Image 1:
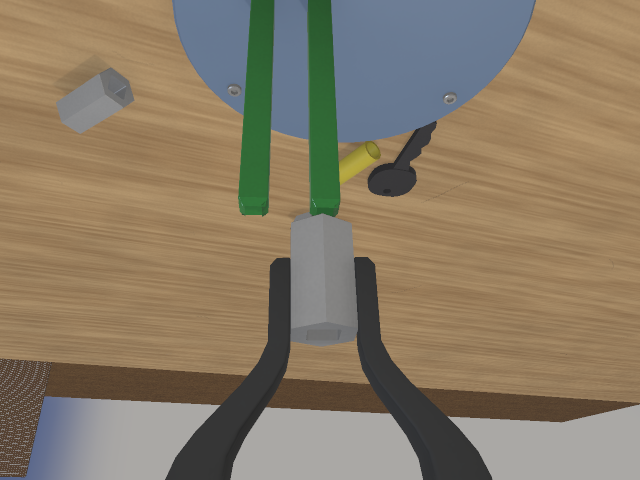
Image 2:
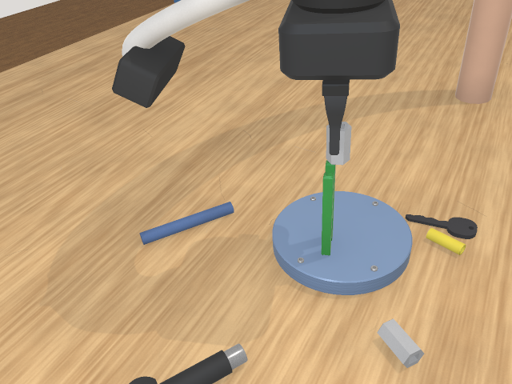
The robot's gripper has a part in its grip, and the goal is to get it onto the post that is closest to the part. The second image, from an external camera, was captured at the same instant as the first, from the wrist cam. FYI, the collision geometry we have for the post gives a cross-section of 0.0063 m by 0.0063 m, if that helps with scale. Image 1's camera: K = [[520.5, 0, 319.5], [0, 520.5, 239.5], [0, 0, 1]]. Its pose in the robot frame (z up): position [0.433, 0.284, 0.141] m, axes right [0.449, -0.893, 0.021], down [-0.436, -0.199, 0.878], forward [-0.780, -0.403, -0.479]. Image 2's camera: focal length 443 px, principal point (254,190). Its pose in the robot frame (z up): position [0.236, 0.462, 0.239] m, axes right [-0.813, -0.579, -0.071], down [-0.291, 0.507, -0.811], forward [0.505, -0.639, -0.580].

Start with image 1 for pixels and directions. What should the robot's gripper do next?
Move the part 1 mm to the right and 4 mm toward the viewer. Then push it straight on.

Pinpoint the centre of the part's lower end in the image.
(320,230)

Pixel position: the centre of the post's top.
(325,212)

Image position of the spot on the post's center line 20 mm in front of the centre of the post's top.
(327,297)

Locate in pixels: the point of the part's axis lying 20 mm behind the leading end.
(322,315)

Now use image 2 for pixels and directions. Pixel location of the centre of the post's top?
(330,161)

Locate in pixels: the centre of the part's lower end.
(337,159)

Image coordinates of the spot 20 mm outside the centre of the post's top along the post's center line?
(331,134)

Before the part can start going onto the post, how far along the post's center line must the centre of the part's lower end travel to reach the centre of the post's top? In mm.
2 mm

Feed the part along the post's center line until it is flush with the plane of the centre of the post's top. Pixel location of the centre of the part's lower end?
(337,162)

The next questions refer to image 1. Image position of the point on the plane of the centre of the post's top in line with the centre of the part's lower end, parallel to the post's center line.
(320,222)
